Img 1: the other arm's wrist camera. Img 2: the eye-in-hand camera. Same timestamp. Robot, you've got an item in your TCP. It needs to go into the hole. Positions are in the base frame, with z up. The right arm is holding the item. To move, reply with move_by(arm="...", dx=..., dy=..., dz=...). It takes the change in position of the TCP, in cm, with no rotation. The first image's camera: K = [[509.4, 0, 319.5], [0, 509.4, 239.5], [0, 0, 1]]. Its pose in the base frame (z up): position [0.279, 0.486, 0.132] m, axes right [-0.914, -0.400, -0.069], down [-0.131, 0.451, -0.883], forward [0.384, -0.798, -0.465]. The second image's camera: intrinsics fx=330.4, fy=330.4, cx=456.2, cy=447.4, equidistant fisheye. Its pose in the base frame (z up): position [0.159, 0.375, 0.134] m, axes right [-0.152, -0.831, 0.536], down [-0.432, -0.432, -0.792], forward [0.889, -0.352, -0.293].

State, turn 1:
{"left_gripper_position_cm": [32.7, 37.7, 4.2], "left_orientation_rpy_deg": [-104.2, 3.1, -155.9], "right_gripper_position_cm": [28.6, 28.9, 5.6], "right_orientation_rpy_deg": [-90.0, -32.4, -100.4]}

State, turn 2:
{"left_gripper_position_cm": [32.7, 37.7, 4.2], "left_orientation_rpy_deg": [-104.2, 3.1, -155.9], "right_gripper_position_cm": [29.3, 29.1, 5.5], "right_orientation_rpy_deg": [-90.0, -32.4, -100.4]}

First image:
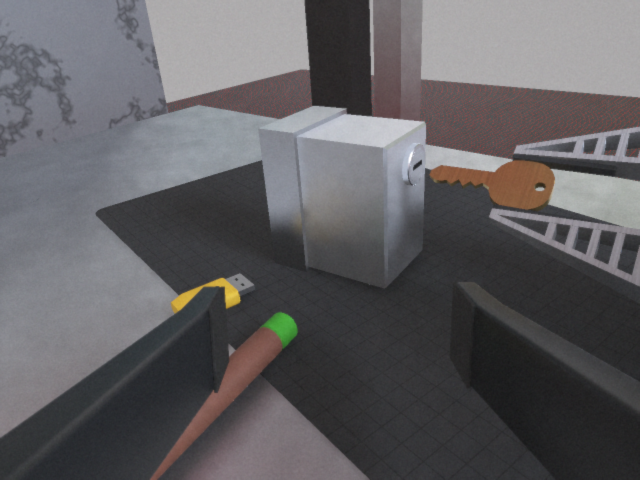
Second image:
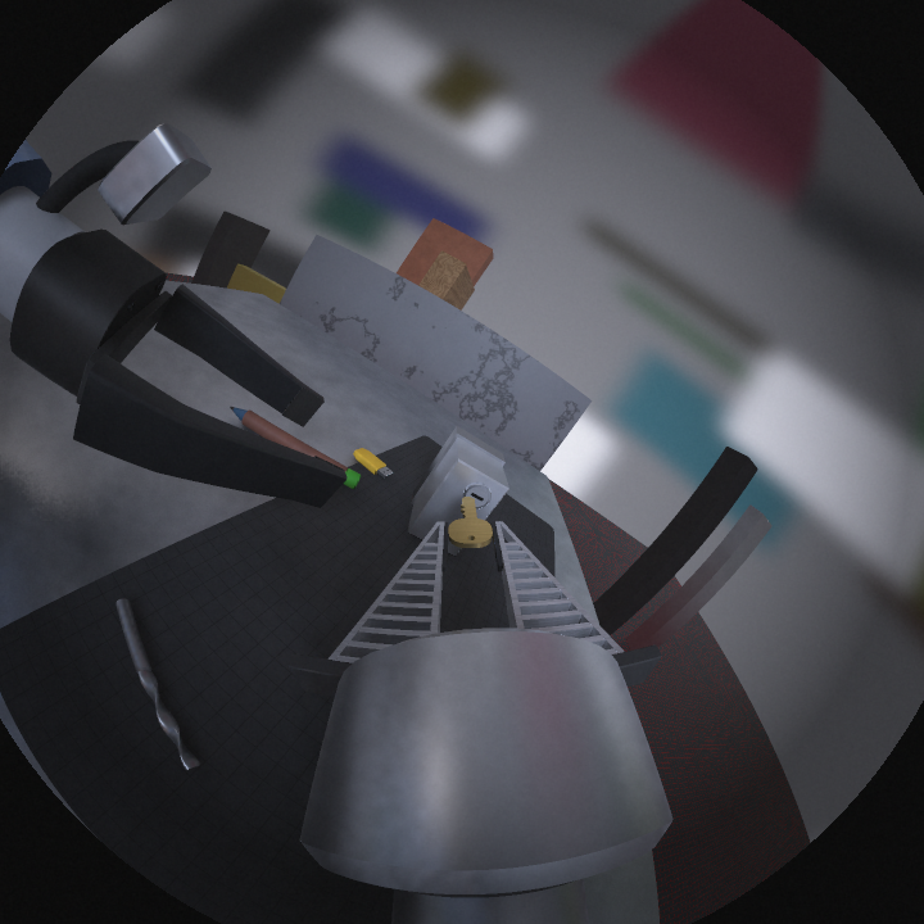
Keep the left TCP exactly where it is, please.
move_by(arm="left", dx=0.0, dy=0.0, dz=0.0)
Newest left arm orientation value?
[-104.2, 3.1, -155.9]
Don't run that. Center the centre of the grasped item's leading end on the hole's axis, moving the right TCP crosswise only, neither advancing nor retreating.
move_by(arm="right", dx=-0.2, dy=-0.8, dz=0.0)
